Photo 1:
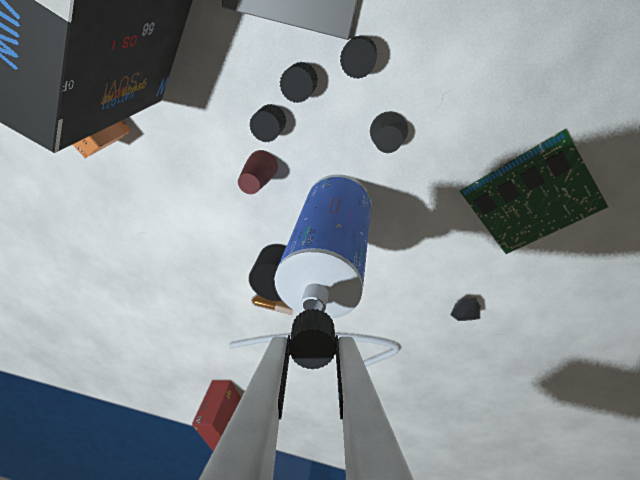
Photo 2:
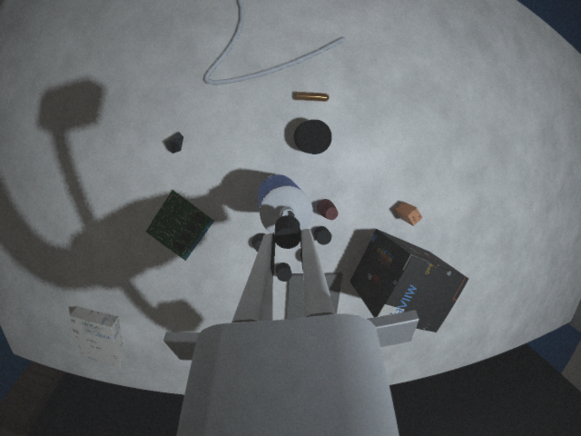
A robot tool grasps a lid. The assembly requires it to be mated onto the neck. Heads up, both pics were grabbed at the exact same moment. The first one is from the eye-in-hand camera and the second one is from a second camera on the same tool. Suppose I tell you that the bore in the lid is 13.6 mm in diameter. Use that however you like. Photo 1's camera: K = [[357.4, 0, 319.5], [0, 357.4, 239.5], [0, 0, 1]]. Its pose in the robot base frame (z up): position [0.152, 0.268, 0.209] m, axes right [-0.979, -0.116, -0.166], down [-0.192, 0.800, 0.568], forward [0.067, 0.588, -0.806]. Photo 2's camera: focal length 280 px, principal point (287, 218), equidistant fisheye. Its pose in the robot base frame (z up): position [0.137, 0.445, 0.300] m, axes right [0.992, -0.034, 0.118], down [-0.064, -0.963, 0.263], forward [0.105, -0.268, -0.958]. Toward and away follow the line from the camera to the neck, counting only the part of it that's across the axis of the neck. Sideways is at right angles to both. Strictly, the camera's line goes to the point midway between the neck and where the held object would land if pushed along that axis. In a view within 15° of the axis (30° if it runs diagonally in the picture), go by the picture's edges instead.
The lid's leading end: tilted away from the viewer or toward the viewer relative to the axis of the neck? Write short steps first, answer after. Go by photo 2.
Leading end at (287, 225)
10 mm back along its center line: (287, 234)
If it were straight, that would be at (289, 229)
The difference has a component of 3.4 px away from the viewer
At about 1.38 px/mm, that's 3.4 / 1.38 = 2.5 mm
Its rear end leans asin(2.5 / 10) = 14° that way, so its leading end points toward the viewer
Answer: toward
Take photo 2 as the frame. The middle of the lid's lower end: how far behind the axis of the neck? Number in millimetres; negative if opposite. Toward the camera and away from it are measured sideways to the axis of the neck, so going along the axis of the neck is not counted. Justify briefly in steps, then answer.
Photo 2: leading end at (287, 225), neck at (288, 216)
Photo 1: leading end at (313, 327), neck at (313, 306)
Let g be the gap along the axis, d the offset away from photo 2's camera, and s the offset to the right in photo 2
s ≈ -3.2 mm
In photo 2 it looks 5.5 mm out along the axis: 0.28 g + 0.96 d + 0.03 s = 5.5
In photo 1 it looks 8.4 mm out along the axis: 0.73 g - 0.62 d + 0.29 s = 8.4
Solving: g = 14.2 mm, d = 1.7 mm
Answer: 1.7
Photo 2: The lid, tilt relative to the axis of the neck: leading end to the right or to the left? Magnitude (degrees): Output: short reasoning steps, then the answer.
Leading end at (287, 225)
10 mm back along its center line: (287, 234)
If it were straight, that would be at (289, 229)
The difference has a component of 3.3 px to the left
At about 1.47 px/mm, that's 3.3 / 1.47 = 2.2 mm
Its rear end leans asin(2.2 / 10) = 13° that way, so its leading end points to the right
Answer: 13° right
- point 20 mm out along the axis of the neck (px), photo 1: (304, 341)
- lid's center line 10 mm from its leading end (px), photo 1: (312, 341)
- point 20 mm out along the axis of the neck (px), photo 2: (291, 224)
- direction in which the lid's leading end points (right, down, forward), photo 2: [0.00, -0.56, 0.83]
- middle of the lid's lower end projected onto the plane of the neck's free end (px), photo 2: (285, 220)
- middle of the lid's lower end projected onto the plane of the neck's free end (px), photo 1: (318, 303)
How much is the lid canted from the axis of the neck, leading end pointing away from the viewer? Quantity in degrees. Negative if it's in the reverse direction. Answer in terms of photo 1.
19
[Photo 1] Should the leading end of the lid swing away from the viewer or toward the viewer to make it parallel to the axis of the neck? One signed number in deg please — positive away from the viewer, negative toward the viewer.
-19
